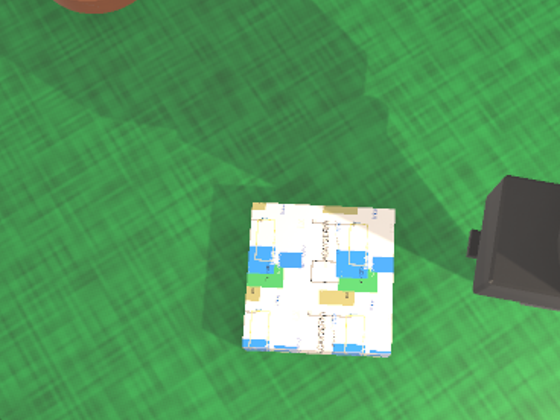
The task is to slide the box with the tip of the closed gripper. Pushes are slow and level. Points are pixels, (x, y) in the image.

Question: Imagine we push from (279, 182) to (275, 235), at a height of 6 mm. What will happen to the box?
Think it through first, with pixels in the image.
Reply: In the image, it goes mostly down.
The center of mass is at (320, 279).
The push's line passes left of the center of mass.
Pushing down, left of the center of mass, turns it counterclockwise.
Answer: It slides, and turns counterclockwise by about 15° (seen from above).
